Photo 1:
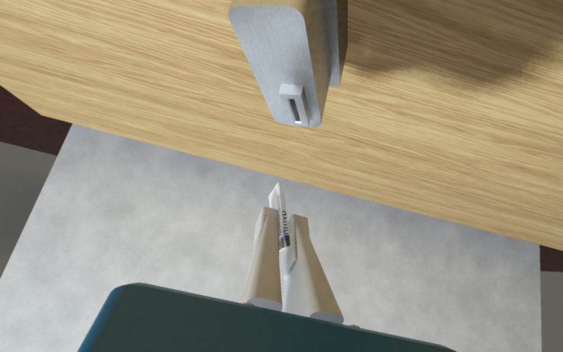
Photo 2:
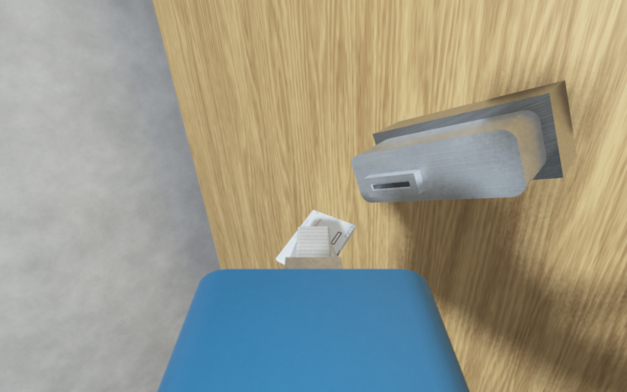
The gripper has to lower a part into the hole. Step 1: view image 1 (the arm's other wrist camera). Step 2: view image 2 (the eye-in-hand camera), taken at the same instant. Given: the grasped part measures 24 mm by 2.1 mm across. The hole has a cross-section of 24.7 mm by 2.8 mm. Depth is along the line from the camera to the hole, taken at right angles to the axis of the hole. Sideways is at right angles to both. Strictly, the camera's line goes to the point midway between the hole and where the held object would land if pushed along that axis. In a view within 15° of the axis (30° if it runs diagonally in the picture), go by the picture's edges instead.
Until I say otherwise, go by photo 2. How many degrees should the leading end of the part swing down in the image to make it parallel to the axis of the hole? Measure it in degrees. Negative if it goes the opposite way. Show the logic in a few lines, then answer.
Leading end at x=334, y=218
10 mm back along its center line: x=323, y=233
If it were straight, that would be at x=320, y=227
The difference has a component of 6.5 px down in the image
At about 2.14 px/mm, that's 6.5 / 2.14 = 3.0 mm
Its back end leans asin(3.0 / 10) = 17° that way, so its leading end points up in the image
=> 17
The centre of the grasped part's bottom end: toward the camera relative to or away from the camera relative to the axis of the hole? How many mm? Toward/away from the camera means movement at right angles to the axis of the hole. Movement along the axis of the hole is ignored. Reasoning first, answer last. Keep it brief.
Photo 2: leading end at x=334, y=218, hole at x=389, y=186
Photo 1: leading end at x=275, y=188, hole at x=294, y=111
Let g be the gap along the axis, d the offset away from photo 2's camera, and s the offset downward in photo 2
s ≈ -2.5 mm
In photo 2 it looks 30.6 mm out along the axis: 0.64 g + 0.77 d + 0.01 s = 30.6
In photo 1 it looks 41.5 mm out along the axis: 0.88 g + 0.37 d - 0.31 s = 41.5
Solving: g = 45.4 mm, d = 2.0 mm
=> away, 2.0 mm
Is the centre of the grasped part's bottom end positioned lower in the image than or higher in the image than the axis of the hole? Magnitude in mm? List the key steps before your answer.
Leading end at x=334, y=218, hole at x=389, y=186
Gap along the axis ≈ 45.7 mm
Pushed straight in, it lands at x=385, y=183
Its miss has a component of 4.3 px up in the image
Scale that way ≈ 1.77 px/mm
Offset = 4.3 / 1.77 = 2.4 mm
=> higher, 2.4 mm
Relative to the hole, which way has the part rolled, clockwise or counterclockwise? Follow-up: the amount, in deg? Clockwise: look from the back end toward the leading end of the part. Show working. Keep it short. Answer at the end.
Across its leading end, its midline runs from x=313, y=210 to x=356, y=226
Matched to the hole, that would run from x=317, y=218 to x=352, y=218
So it's rolled about 26° clockwise
=> clockwise, 26 degrees
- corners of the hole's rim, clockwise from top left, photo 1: x=288, y=99, x=293, y=99, x=300, y=122, x=295, y=122
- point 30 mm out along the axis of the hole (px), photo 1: x=283, y=160
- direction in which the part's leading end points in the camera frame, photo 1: [-0.11, -0.93, 0.35]
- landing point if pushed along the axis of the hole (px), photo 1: x=292, y=113
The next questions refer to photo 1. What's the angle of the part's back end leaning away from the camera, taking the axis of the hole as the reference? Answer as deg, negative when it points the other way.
-6
